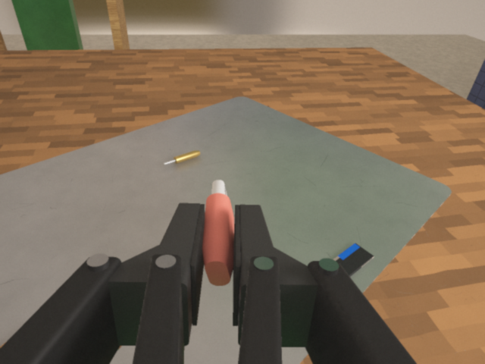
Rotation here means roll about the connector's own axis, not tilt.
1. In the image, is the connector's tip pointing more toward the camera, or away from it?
Away
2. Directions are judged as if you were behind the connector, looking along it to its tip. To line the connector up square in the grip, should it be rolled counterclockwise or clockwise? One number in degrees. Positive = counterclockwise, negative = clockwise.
-11
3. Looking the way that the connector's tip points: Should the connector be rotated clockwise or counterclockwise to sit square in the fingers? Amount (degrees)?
Clockwise, 11°
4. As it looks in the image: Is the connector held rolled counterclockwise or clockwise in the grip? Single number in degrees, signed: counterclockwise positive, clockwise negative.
11
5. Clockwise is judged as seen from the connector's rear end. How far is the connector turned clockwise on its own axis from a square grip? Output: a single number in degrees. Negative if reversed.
-11
